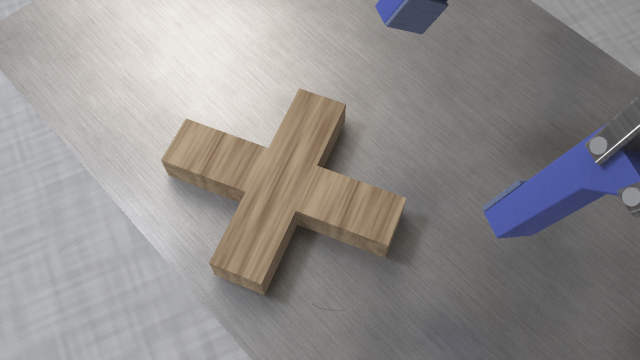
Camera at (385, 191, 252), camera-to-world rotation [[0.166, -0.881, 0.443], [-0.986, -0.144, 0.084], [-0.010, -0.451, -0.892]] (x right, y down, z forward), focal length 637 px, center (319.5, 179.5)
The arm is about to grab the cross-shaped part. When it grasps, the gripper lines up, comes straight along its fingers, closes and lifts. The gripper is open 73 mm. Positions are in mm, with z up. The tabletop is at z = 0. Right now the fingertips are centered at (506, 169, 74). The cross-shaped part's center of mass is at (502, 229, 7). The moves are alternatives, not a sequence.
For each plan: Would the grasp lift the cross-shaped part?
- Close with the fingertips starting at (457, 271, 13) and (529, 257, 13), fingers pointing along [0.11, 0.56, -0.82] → Yes
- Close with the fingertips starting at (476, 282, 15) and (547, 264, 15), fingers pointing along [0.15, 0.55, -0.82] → Yes
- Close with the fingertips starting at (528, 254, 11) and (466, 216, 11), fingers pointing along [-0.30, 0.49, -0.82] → No
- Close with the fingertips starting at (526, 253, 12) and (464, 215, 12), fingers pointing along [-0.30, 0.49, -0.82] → No
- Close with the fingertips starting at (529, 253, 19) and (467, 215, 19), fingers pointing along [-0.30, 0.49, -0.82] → No
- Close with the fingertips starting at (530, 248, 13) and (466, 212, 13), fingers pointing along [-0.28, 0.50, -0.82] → No
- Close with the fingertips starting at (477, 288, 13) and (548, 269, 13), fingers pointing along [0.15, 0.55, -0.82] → Yes
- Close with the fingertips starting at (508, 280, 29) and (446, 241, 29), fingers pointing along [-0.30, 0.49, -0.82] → No
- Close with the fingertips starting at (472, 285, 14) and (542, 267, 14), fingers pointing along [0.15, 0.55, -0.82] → Yes
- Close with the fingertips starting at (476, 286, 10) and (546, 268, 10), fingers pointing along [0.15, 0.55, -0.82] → Yes
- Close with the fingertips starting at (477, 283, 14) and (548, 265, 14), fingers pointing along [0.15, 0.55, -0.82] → Yes
